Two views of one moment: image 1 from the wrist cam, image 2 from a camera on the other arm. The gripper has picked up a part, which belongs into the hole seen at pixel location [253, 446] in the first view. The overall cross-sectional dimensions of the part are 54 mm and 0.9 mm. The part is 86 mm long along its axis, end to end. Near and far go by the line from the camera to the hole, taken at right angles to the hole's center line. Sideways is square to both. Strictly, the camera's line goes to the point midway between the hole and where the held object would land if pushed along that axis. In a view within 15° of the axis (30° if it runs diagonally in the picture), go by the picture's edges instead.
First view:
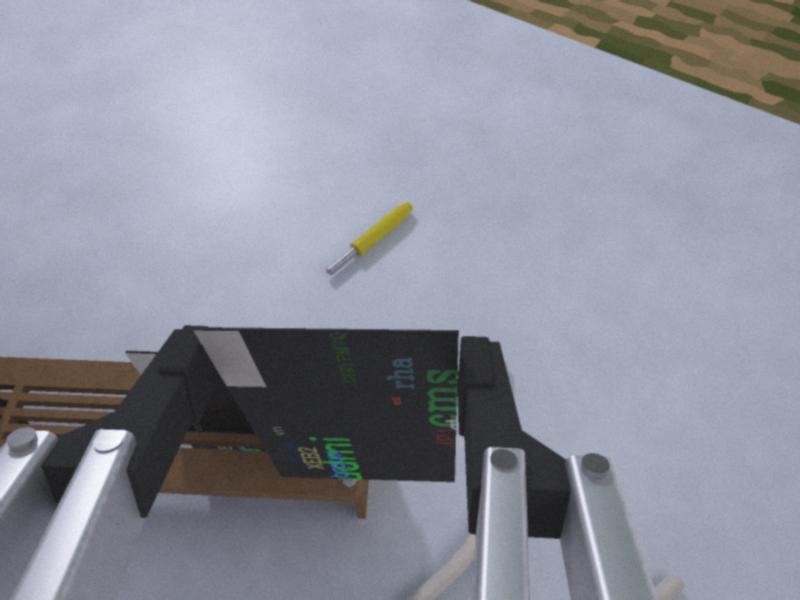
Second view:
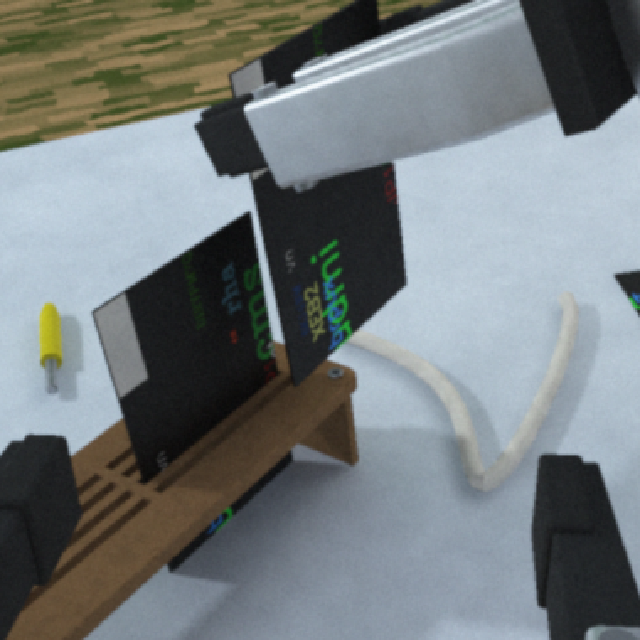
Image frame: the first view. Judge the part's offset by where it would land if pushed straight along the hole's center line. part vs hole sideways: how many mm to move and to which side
30.7 mm, left
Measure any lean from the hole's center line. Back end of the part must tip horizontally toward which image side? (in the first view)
Right
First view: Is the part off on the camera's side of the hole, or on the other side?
the camera's side
